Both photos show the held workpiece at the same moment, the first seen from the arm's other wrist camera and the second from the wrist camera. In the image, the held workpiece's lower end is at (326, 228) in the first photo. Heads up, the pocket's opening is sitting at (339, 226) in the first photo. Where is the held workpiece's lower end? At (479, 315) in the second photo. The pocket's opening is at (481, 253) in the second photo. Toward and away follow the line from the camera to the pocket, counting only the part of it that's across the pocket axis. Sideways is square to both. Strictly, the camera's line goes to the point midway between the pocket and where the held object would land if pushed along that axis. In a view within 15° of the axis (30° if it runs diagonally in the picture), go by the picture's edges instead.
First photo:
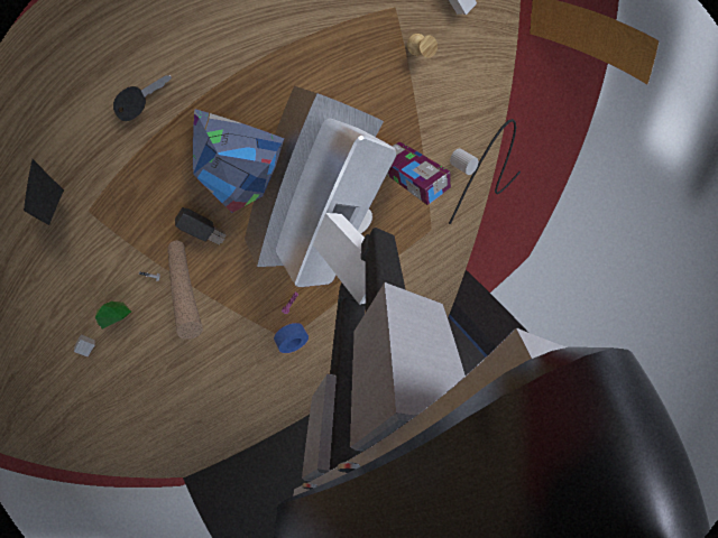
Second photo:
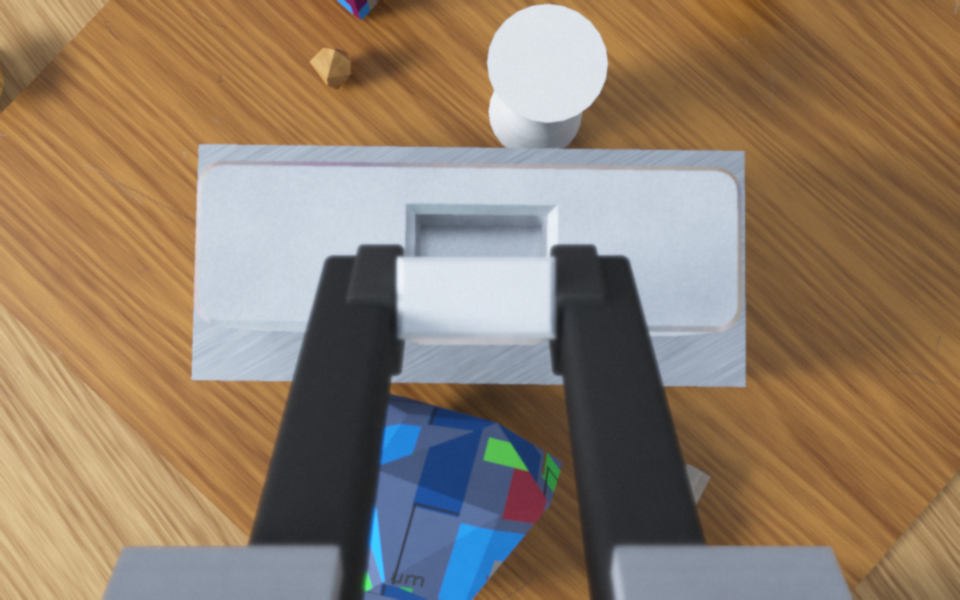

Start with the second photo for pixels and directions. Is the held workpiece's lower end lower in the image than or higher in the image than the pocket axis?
lower

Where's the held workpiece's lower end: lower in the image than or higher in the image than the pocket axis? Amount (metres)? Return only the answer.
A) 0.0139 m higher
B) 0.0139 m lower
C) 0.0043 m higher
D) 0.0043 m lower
B

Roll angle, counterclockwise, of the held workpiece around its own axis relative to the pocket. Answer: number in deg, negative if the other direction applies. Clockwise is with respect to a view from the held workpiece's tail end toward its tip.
+1

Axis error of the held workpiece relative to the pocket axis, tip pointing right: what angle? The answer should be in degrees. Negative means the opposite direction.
+1

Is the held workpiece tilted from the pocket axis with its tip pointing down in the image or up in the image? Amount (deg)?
down, 1°

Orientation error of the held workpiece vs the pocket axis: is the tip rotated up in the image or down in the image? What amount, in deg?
down, 1°
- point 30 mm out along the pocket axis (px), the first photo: (363, 252)
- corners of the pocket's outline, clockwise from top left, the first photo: (337, 206), (357, 209), (340, 243), (321, 243)
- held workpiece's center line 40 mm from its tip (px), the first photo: (360, 268)
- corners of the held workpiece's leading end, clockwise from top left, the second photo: (427, 291), (531, 291), (531, 340), (426, 340)
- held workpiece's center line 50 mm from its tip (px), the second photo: (476, 299)
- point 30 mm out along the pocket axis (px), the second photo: (481, 235)
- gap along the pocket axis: 0.0049 m
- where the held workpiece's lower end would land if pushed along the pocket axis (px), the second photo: (478, 316)
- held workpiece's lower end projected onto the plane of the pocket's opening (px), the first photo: (322, 224)

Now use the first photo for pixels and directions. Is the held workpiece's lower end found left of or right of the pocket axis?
left

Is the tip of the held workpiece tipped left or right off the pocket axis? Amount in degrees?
left, 1°
